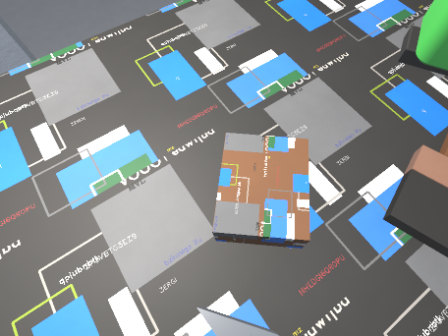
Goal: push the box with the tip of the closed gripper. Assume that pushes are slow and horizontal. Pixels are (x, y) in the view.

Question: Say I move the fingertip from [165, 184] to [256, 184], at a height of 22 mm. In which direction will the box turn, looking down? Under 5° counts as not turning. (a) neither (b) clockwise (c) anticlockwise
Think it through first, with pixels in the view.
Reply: In the view, it goes mostly right.
The center of mass is at [262, 189]. Projected to the push's height, it's at [263, 184].
The push's line passes through the center of mass.
Pushing right, through the center of mass, slides it with almost no turn.
Answer: a
